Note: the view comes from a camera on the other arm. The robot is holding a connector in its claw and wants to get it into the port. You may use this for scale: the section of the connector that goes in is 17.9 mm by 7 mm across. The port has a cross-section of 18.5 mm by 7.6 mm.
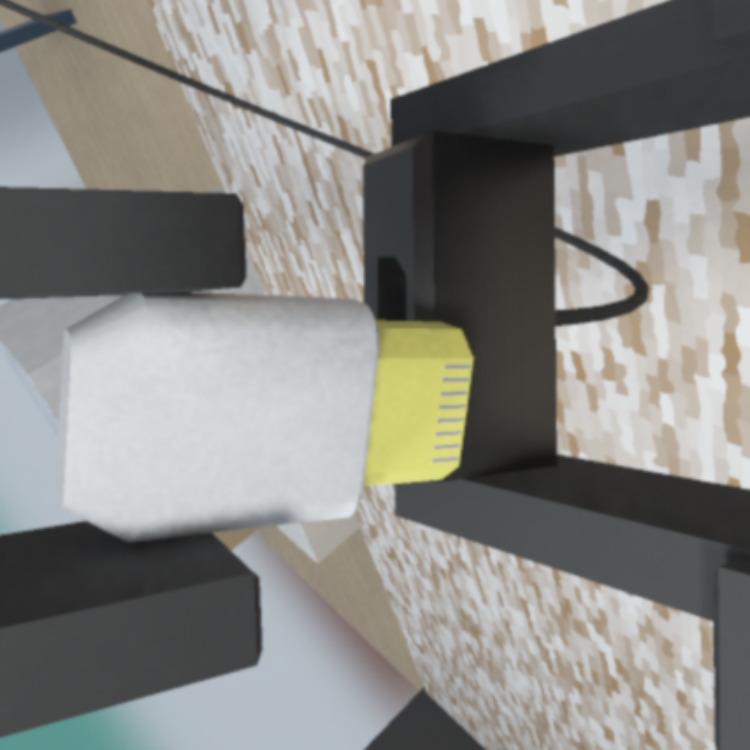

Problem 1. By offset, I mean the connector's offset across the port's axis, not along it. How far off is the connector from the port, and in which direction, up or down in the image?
11 mm down
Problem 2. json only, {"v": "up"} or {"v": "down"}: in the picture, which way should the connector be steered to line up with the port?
{"v": "up"}
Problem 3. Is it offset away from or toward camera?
Toward
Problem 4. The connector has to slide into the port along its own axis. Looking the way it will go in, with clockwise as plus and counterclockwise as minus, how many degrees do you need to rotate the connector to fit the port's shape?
-10°
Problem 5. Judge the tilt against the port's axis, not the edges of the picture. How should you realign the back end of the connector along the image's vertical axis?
Tilt it down
